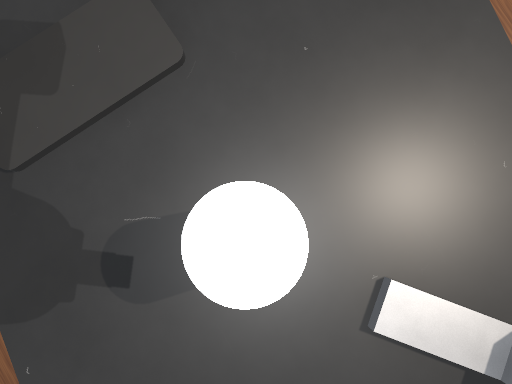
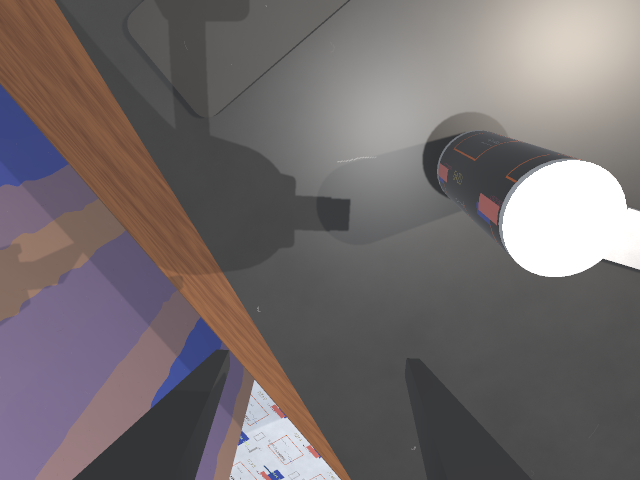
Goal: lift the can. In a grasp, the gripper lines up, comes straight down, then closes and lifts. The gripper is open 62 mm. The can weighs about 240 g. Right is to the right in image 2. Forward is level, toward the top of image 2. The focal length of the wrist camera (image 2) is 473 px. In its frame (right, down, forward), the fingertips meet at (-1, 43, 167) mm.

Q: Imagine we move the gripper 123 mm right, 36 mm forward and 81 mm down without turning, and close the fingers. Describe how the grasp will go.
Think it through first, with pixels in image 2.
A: Open fingertips: (509, 203) and (637, 209)
Their height above the table: 109 mm
Way in: a finger hits the can at (528, 223).
Answer: A finger hits the can on the way in.

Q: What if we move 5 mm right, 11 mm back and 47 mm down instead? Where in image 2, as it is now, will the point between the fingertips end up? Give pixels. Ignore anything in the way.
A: (331, 325)

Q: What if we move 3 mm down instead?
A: (317, 356)
